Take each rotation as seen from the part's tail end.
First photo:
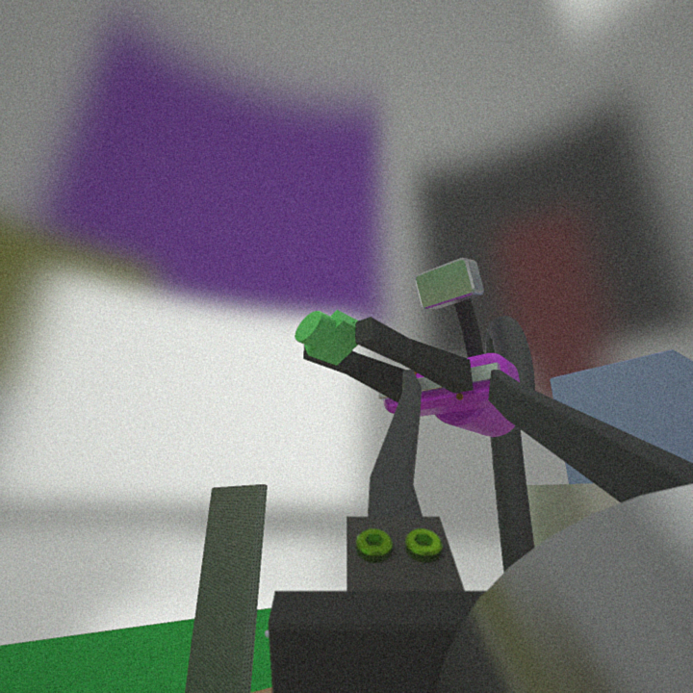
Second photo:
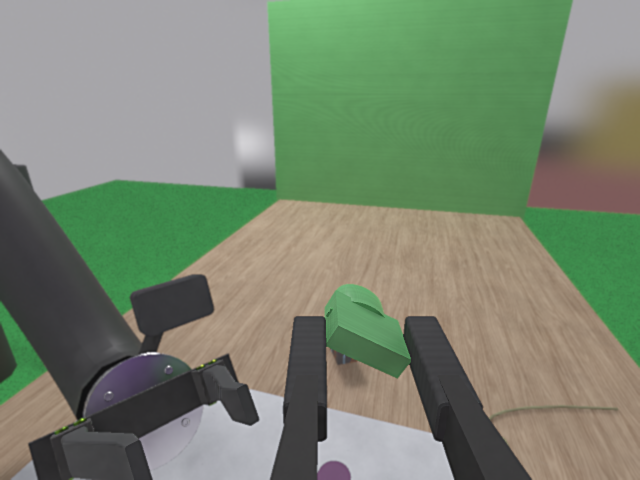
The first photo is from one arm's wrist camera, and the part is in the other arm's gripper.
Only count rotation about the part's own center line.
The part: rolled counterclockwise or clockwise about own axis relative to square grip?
Clockwise
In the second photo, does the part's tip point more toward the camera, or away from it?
Away
